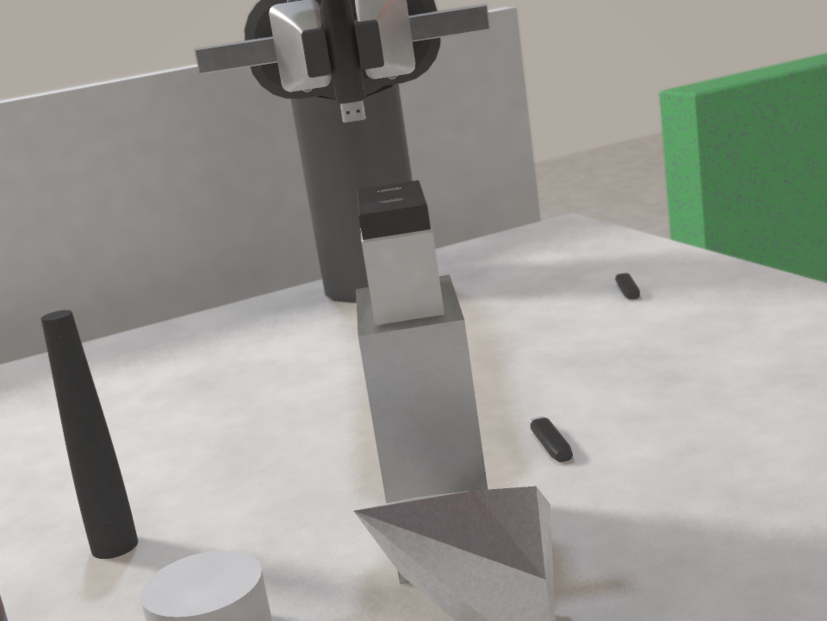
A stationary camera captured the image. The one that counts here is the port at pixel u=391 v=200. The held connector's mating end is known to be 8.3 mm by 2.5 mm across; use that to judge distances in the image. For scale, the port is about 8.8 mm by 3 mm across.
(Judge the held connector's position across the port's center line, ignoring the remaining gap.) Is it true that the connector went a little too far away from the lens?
No
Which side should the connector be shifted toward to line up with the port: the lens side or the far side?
the far side
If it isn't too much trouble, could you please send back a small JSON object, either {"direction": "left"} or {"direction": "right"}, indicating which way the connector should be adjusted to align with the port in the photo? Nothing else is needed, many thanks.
{"direction": "right"}
